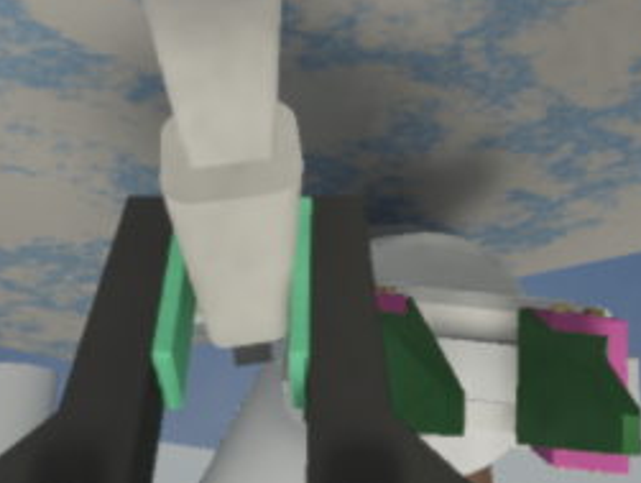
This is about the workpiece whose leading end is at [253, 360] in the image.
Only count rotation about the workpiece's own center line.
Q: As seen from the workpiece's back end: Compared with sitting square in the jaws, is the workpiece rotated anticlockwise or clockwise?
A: Anticlockwise
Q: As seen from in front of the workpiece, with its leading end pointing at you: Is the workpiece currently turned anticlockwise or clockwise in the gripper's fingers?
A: Clockwise
